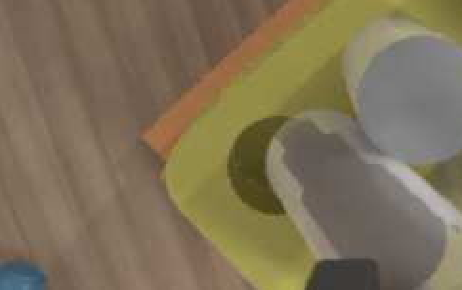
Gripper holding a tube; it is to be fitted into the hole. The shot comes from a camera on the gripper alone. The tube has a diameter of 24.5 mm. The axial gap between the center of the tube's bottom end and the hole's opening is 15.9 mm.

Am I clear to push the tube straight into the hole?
Not yet. Swing the tube's back end 10° left and 3° up in the image, pivoting on its tip. Move the tube 9.7 mm left and 3.9 mm down in the image. Then push it straight in.
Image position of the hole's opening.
[278, 166]
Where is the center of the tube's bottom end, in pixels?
[317, 160]
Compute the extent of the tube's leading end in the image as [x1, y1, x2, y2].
[270, 113, 363, 205]
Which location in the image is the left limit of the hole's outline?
[227, 170]
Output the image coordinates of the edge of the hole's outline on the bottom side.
[281, 215]
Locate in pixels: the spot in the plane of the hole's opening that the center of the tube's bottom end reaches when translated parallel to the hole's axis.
[316, 148]
